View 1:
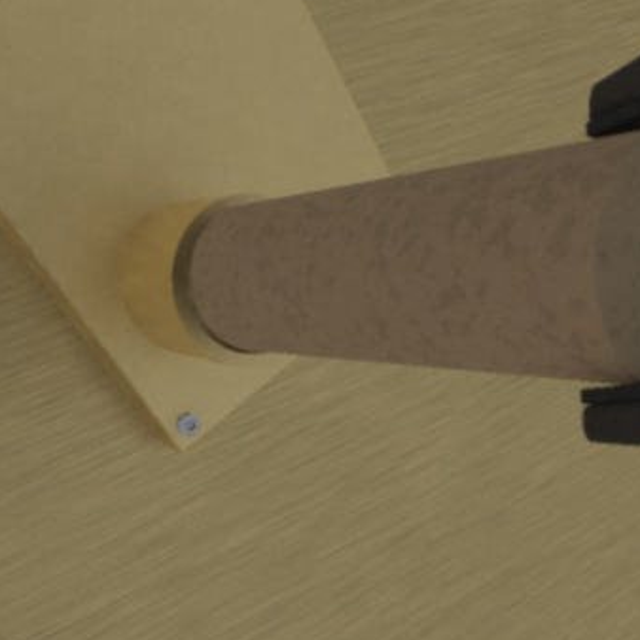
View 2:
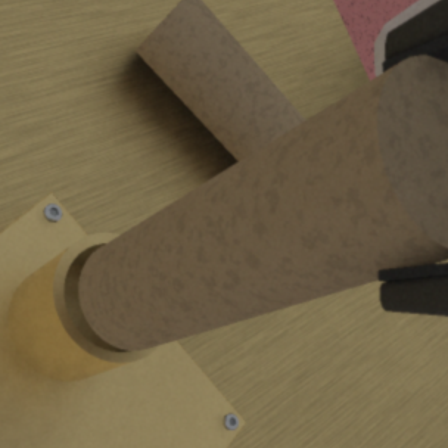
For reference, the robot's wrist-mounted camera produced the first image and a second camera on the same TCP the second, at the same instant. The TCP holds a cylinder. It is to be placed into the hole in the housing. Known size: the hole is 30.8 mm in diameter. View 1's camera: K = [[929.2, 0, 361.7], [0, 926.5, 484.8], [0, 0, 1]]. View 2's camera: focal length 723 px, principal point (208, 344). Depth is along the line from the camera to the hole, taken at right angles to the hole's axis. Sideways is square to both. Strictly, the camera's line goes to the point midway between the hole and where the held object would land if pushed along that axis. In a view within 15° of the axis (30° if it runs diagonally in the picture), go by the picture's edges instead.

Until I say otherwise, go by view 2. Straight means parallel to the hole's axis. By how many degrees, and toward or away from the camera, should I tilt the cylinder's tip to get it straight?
3 degrees, toward the camera.
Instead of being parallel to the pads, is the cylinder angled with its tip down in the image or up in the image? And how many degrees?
down, 9°
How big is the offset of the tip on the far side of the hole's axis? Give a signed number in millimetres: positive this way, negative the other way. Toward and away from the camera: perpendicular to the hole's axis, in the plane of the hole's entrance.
1.2
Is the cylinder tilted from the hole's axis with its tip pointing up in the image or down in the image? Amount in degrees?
up, 1°
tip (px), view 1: (257, 278)
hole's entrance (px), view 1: (253, 282)
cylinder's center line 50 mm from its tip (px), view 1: (400, 272)
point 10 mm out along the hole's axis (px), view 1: (274, 283)
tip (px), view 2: (131, 295)
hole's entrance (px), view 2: (116, 297)
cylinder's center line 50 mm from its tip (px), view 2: (236, 248)
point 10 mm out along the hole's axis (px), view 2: (133, 288)
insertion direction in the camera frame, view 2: [-0.56, 0.19, 0.81]
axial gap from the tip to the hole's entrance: 5.3 mm
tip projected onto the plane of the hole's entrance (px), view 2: (121, 300)
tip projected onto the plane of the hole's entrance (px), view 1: (246, 278)
